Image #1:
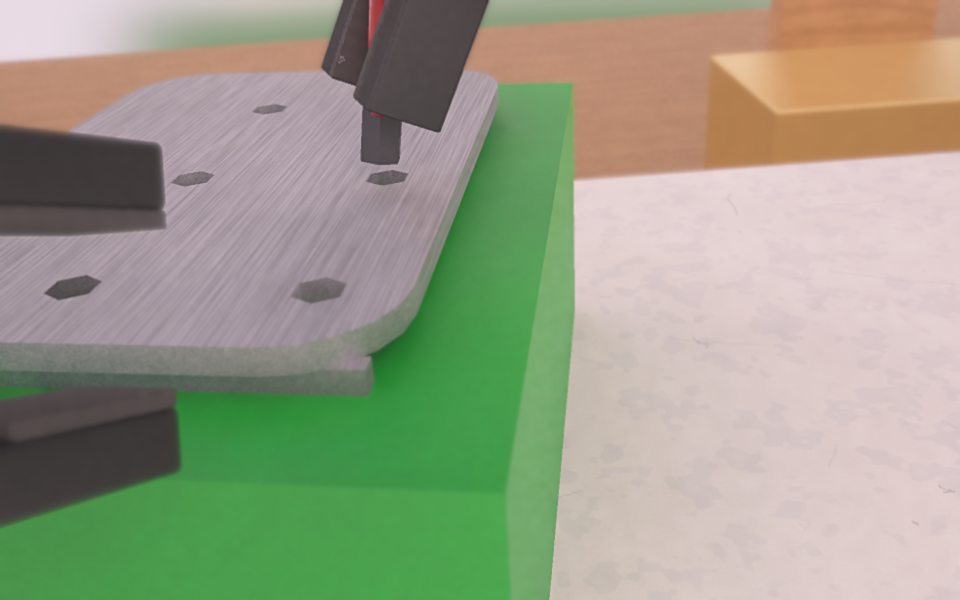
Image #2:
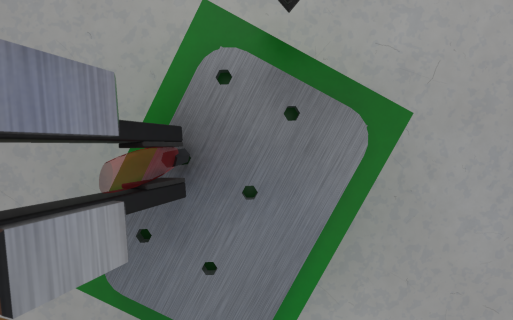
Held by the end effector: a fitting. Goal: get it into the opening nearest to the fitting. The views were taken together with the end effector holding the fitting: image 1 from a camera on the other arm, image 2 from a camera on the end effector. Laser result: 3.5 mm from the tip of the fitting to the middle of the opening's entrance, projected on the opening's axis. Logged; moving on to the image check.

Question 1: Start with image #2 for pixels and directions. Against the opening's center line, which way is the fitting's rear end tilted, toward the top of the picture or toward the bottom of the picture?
down

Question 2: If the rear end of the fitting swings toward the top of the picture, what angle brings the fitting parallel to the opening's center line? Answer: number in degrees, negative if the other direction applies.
+3.7

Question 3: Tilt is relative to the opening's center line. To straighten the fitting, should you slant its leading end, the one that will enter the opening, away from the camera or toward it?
away

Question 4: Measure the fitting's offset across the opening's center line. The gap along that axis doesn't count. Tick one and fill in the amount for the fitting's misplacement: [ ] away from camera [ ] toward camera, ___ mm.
Toward camera, 1 mm

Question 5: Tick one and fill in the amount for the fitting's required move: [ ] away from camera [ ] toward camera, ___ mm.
Away from camera, 1 mm

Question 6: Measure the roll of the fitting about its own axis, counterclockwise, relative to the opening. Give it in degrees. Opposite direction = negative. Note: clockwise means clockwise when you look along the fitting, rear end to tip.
+7.7
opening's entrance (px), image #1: [387, 177]
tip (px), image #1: [380, 161]
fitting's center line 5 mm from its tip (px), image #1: [381, 129]
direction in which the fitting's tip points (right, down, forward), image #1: [-0.08, 0.94, 0.33]
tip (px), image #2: [182, 155]
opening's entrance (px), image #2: [182, 158]
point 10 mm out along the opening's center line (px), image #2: [174, 159]
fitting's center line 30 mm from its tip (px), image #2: [133, 169]
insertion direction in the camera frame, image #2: [-0.01, -0.07, 1.00]
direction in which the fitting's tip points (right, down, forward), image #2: [0.17, -0.16, 0.97]
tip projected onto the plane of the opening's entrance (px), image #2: [185, 155]
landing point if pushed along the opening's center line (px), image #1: [382, 181]
